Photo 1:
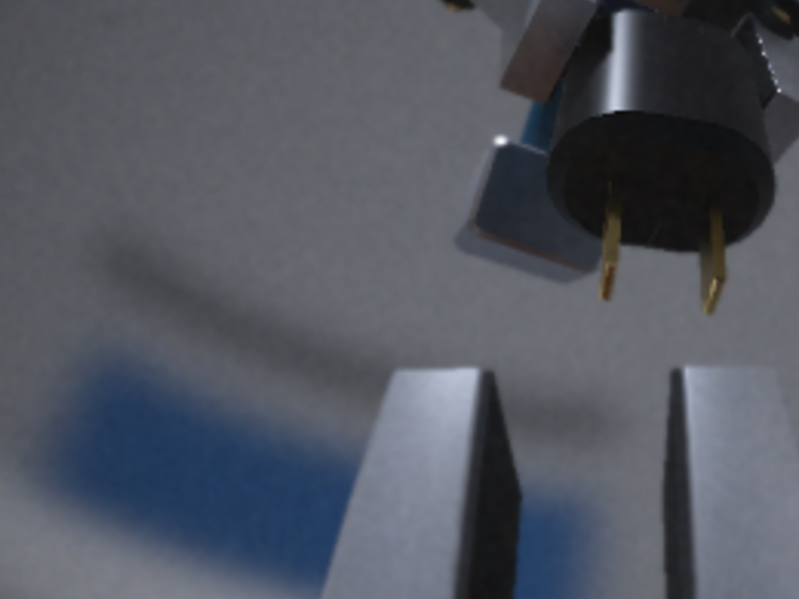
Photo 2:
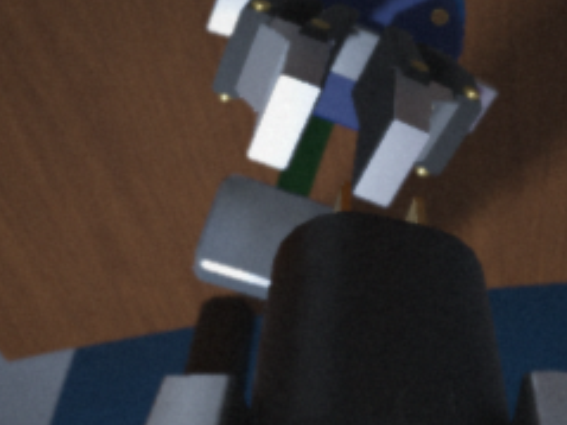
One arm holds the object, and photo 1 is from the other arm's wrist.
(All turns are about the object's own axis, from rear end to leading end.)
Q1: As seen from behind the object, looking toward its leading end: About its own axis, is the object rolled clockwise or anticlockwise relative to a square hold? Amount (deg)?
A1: 19 deg clockwise
